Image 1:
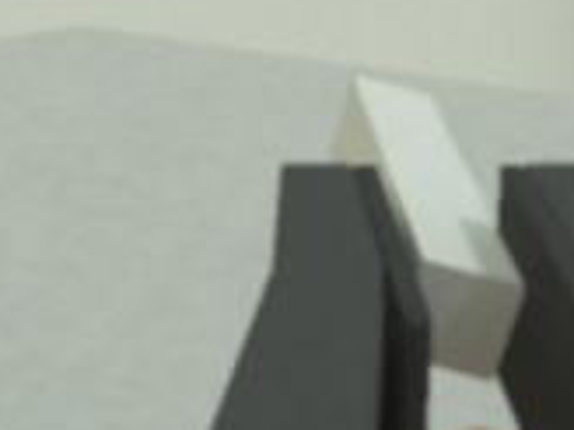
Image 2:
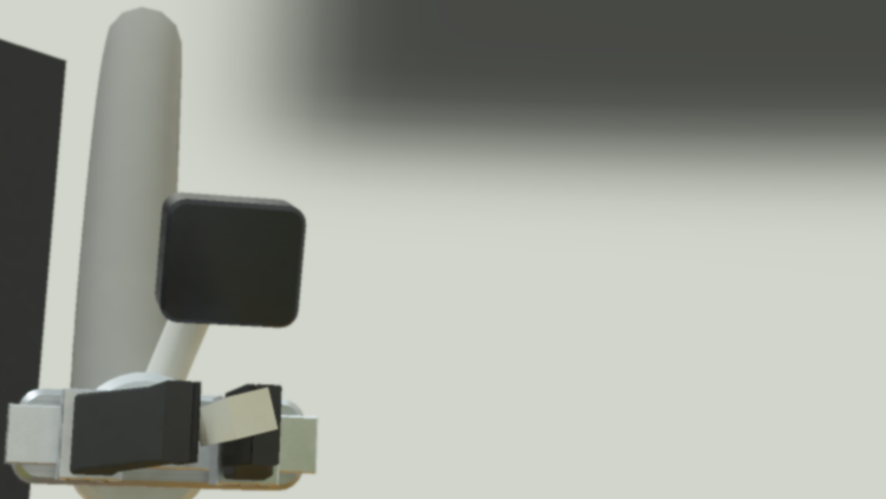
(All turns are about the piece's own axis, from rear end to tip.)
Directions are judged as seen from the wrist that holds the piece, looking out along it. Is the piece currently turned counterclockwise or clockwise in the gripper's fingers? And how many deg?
clockwise, 16°
